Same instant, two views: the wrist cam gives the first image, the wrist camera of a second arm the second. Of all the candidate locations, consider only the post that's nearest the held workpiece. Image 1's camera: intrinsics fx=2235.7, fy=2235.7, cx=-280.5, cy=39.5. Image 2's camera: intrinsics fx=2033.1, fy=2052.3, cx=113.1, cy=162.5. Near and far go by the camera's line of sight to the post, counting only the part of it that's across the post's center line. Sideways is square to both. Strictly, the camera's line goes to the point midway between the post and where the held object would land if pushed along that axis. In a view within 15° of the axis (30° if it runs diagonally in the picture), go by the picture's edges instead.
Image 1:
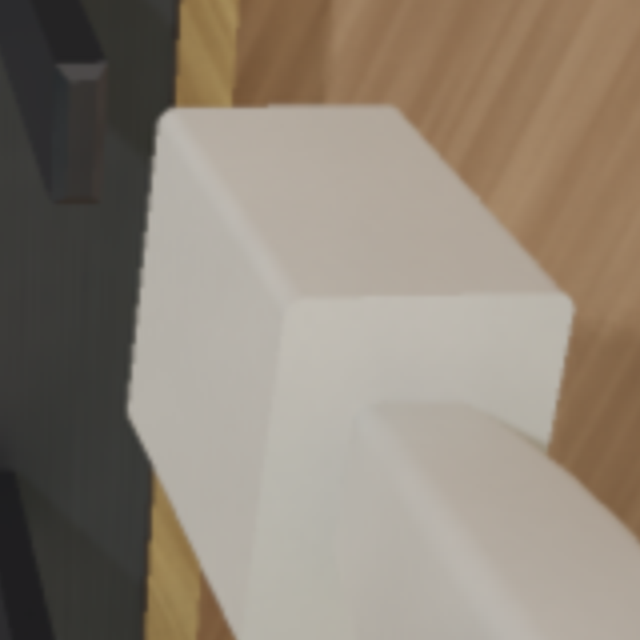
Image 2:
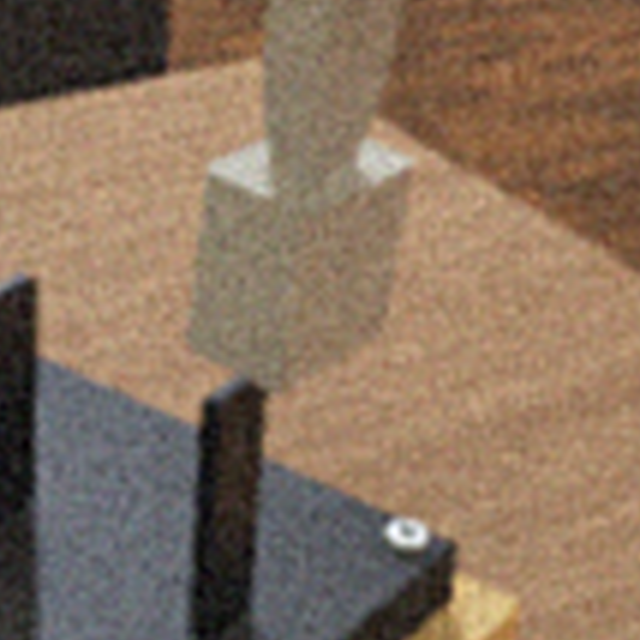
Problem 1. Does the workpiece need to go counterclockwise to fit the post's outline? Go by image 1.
Yes

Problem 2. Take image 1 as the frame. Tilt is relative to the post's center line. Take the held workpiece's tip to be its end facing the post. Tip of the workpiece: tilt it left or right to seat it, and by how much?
Right by 4°

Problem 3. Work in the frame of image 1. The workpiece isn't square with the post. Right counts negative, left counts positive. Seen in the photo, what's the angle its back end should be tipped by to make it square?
4°

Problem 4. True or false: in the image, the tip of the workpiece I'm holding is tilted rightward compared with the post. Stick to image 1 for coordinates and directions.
False

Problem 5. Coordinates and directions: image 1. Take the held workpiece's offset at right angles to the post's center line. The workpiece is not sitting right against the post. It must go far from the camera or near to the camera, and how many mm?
Near to the camera, by 6.9 mm.

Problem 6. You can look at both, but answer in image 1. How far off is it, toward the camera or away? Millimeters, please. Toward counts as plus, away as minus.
-6.9 mm

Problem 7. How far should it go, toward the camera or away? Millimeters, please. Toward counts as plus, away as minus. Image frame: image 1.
+6.9 mm

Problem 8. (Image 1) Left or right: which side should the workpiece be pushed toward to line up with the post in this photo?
left

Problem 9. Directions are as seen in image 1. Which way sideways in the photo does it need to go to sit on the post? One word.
left

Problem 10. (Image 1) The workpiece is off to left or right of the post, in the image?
Right
